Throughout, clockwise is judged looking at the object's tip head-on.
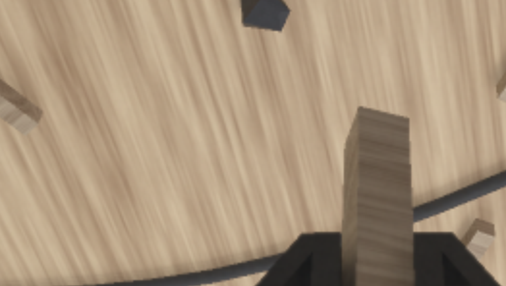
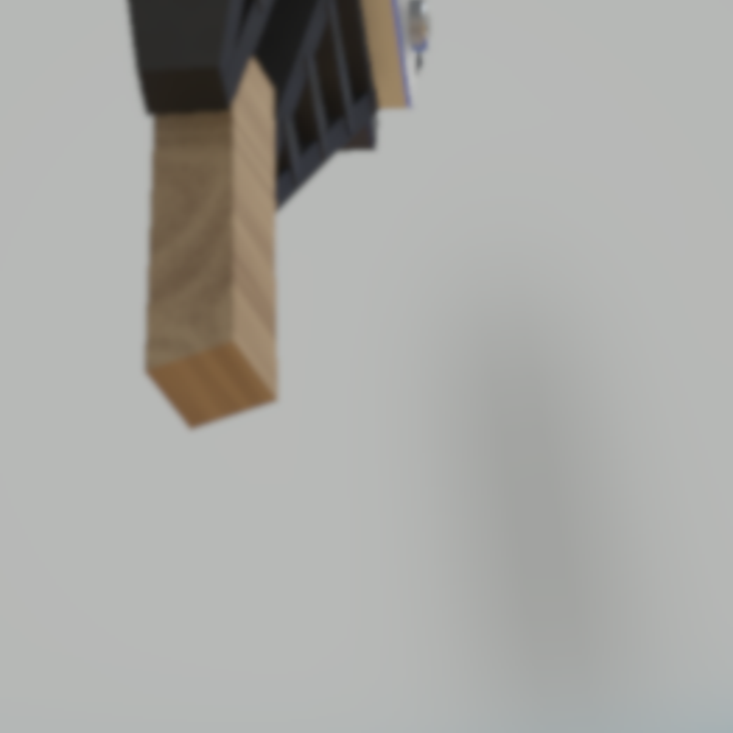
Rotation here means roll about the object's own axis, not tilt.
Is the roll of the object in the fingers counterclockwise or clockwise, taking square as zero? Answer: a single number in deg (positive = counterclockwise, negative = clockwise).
+17
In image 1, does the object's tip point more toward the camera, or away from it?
Away
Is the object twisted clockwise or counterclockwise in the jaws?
Counterclockwise
